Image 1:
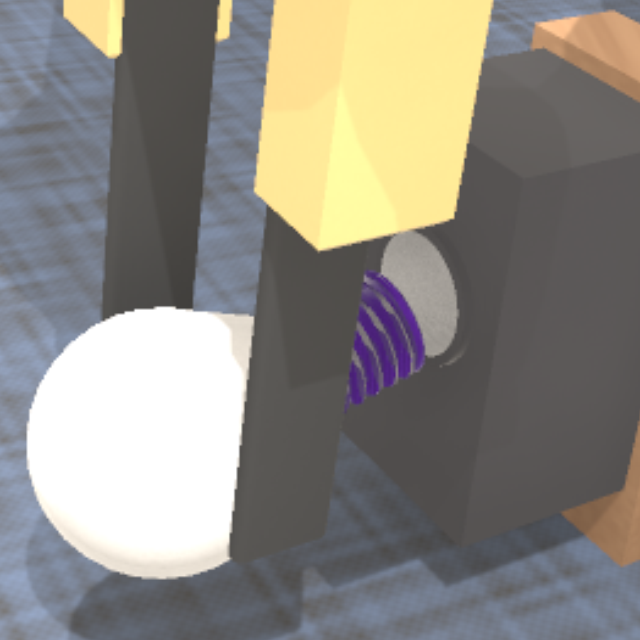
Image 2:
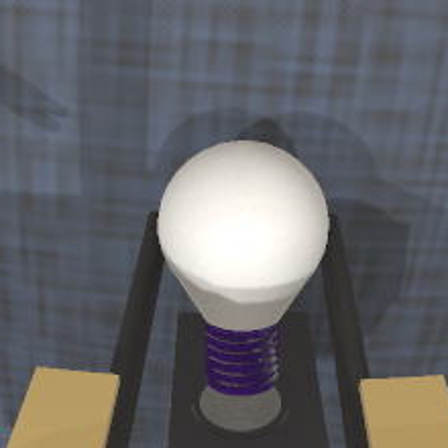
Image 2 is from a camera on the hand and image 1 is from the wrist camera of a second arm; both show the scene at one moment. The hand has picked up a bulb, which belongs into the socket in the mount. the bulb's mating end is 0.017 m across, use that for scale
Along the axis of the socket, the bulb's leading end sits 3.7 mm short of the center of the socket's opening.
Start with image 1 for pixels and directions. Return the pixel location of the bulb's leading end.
x=393, y=319

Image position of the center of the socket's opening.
x=418, y=293

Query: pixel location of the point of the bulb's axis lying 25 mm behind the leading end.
x=246, y=397

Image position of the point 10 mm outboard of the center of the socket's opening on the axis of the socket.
x=360, y=308

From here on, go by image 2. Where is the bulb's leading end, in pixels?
x=241, y=380

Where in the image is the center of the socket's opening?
x=240, y=401

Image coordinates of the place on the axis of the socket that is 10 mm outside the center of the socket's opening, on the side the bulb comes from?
x=241, y=371

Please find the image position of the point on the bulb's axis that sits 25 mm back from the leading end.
x=242, y=282

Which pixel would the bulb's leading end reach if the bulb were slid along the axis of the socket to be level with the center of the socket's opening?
x=240, y=391

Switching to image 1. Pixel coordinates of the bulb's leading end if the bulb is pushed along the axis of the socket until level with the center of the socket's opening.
x=414, y=314

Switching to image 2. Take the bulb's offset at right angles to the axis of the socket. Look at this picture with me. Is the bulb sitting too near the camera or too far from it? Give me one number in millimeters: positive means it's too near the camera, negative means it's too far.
-4 mm

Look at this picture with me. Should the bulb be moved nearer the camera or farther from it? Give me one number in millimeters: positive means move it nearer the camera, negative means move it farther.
+4 mm

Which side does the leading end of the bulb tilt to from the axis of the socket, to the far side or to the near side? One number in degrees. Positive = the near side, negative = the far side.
15

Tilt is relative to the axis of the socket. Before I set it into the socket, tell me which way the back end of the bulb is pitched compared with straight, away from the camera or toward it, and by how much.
Away from the camera by 15°
